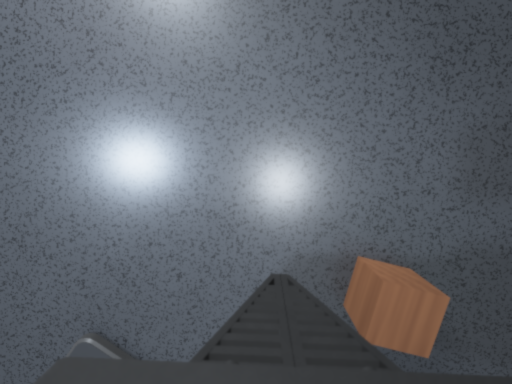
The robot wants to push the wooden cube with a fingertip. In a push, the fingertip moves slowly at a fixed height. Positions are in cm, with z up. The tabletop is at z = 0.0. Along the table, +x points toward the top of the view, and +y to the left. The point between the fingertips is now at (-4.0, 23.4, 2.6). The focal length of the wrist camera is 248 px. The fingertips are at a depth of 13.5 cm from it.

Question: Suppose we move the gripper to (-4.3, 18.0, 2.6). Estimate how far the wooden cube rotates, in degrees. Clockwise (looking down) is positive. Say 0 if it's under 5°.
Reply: 17

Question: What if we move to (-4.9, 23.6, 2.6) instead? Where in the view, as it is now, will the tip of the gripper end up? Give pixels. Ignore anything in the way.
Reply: (276, 297)
